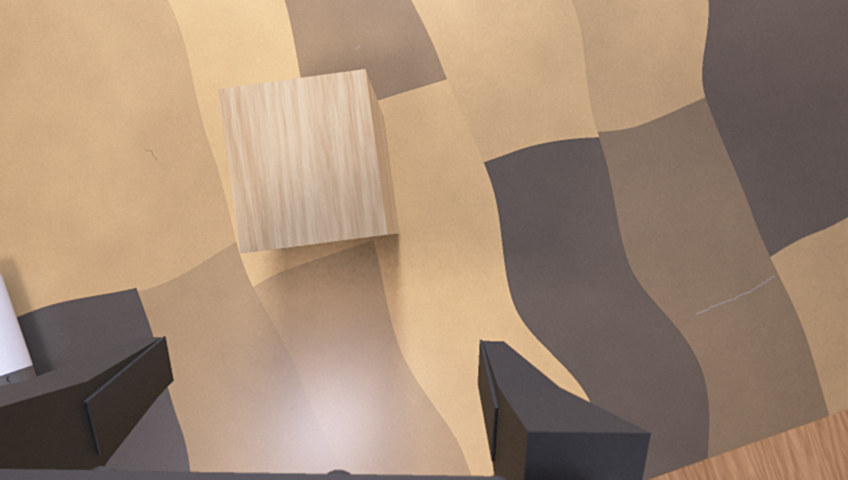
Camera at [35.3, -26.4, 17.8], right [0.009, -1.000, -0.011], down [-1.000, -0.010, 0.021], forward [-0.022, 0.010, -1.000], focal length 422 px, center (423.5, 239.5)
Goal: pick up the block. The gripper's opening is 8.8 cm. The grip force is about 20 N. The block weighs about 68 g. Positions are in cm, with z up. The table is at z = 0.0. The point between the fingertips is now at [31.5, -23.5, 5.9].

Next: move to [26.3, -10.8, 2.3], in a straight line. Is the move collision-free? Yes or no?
Yes
